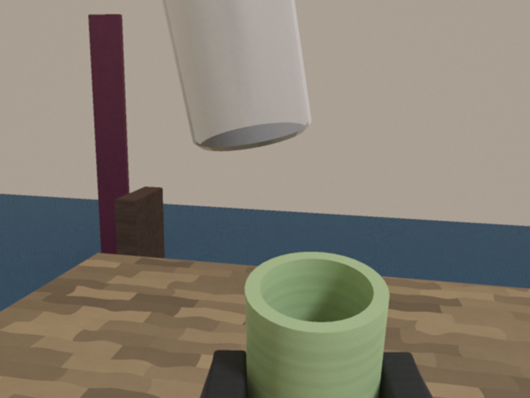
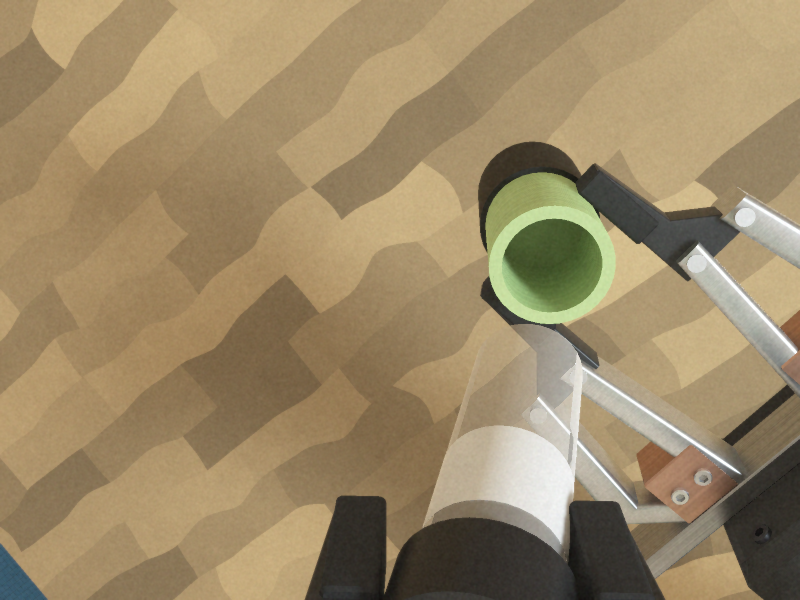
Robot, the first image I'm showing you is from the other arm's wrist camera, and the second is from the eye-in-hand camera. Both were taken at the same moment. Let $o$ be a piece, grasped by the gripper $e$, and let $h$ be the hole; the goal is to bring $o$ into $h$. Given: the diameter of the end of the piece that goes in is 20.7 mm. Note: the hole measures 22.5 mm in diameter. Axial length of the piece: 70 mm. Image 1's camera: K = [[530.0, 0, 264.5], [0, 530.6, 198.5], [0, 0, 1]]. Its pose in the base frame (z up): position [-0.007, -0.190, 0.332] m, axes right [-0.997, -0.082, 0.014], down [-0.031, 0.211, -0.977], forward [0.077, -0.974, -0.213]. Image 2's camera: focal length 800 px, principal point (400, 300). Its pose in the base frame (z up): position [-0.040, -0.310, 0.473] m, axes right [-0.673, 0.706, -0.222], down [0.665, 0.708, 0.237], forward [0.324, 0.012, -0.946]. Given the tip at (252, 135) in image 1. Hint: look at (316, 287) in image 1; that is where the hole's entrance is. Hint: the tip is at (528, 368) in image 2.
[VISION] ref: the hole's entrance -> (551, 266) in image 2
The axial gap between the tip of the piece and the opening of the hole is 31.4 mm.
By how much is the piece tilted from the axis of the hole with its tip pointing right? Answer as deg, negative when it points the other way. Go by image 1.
10
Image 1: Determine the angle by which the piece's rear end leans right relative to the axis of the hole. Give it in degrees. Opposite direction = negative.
-10
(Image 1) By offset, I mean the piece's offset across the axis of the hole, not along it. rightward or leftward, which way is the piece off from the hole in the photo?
leftward
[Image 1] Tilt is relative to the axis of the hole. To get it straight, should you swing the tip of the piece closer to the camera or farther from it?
farther
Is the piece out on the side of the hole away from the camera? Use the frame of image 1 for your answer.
No
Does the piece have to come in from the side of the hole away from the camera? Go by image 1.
No
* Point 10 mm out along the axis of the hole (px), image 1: (318, 242)
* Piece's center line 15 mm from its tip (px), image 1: (236, 46)
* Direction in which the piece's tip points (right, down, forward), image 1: [0.17, 0.93, 0.32]
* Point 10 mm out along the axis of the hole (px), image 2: (556, 282)
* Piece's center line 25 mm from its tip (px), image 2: (513, 444)
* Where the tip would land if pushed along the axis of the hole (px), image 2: (518, 306)
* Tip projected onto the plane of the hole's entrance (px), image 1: (254, 289)
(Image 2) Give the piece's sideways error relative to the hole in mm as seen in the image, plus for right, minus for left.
-9.3 mm
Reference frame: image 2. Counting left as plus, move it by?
-9.3 mm
